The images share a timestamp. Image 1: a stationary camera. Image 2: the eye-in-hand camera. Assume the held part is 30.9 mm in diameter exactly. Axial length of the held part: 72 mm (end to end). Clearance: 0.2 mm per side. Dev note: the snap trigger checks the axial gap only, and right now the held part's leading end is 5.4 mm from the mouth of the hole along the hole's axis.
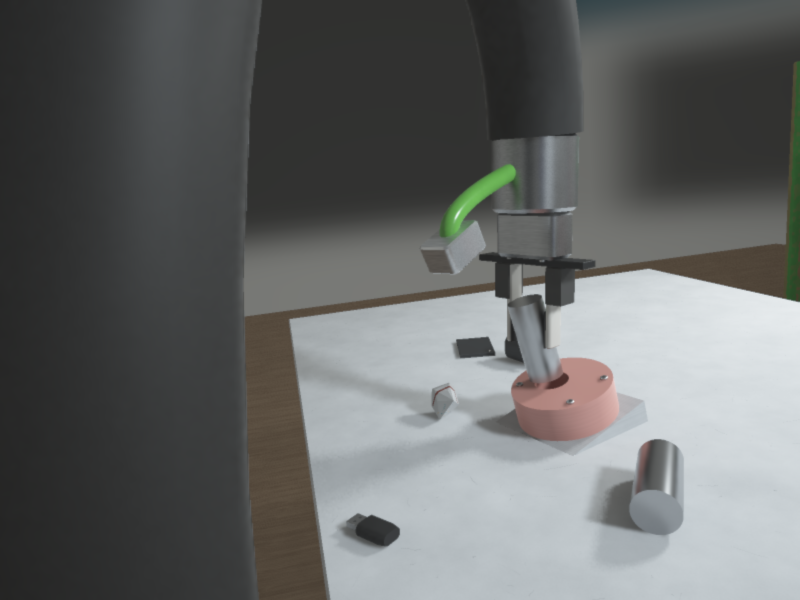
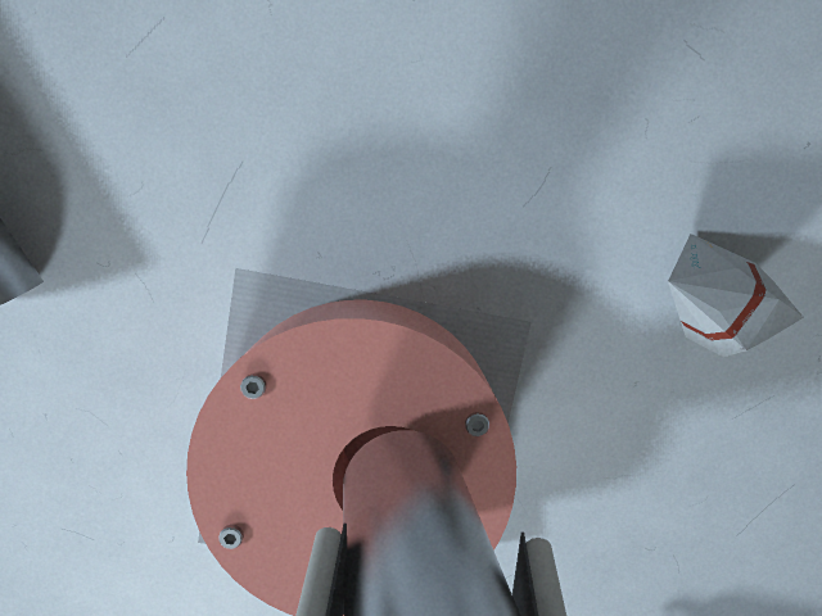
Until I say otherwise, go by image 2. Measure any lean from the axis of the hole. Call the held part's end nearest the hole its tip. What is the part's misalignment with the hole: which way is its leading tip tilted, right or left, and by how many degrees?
Left, 5 degrees
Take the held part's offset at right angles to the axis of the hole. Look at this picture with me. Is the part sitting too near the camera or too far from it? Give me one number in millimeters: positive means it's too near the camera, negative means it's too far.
+1.5 mm
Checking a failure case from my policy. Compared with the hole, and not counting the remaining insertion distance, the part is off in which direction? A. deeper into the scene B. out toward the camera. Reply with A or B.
B
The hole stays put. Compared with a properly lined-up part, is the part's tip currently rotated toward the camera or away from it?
The tip is rotated 3° toward the camera.
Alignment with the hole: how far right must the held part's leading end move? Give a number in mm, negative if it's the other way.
-3.2
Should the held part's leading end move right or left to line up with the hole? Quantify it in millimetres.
Left, 3.2 mm
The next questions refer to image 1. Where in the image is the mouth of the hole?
(551,380)
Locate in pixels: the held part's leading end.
(545,375)
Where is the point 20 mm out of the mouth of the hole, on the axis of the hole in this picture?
(546,360)
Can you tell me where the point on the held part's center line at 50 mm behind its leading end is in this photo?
(531,324)
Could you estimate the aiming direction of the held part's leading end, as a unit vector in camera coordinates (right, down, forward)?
[0.31, 0.92, 0.22]
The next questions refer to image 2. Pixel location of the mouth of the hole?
(390,480)
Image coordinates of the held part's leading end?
(402,485)
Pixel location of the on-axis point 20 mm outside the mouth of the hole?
(389,520)
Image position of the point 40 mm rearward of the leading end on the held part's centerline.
(424,592)
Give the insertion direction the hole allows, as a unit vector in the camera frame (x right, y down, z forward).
[-0.03, -0.17, 0.98]
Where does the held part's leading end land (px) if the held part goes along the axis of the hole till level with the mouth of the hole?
(402,475)
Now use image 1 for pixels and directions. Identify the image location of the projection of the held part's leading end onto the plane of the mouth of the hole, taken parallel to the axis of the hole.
(547,380)
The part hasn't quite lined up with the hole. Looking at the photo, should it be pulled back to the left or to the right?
It should be pulled back to the right.
